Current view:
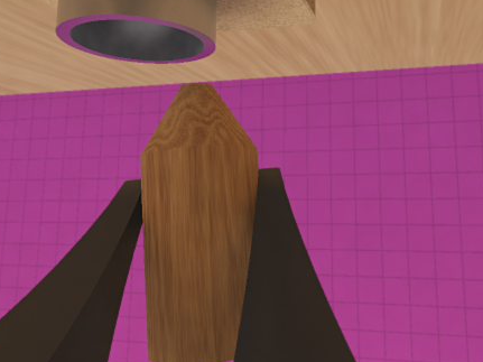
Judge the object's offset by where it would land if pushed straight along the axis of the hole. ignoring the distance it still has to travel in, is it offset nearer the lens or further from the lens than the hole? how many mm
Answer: further from the lens, 10.2 mm
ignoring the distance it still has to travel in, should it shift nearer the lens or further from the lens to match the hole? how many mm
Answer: nearer the lens, 10.2 mm
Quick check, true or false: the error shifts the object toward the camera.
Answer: False
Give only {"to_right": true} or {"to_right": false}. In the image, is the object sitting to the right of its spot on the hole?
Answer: {"to_right": true}
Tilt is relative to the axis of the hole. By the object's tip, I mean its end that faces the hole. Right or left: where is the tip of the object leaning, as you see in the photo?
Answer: left
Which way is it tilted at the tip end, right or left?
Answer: left
